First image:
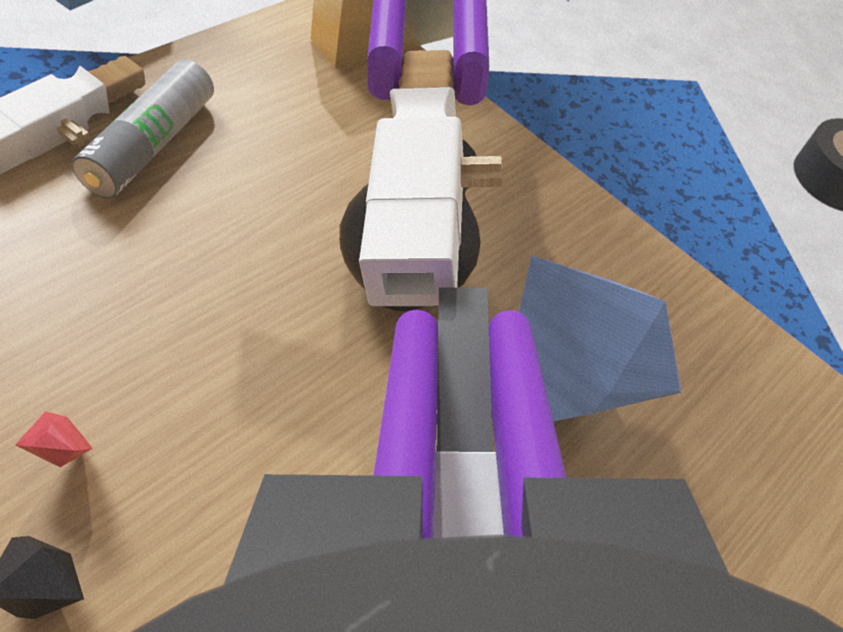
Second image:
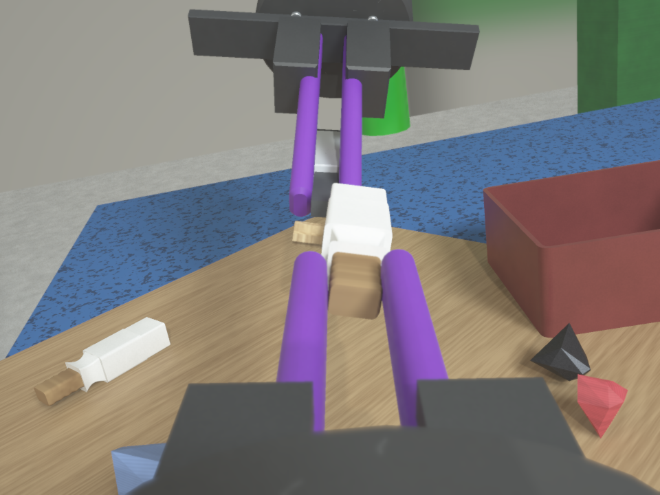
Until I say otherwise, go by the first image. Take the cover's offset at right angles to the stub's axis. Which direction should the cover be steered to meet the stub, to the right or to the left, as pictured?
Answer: It should be steered to the right.

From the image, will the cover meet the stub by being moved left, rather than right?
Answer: No

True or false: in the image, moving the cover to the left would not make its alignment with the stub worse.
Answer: False

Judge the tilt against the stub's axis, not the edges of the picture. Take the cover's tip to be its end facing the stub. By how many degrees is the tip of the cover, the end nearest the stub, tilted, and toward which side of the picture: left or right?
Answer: 2.1° to the left

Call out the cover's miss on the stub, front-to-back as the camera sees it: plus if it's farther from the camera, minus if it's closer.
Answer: -2 mm

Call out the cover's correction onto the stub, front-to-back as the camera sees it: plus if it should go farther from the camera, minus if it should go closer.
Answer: +2 mm

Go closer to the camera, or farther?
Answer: Farther.
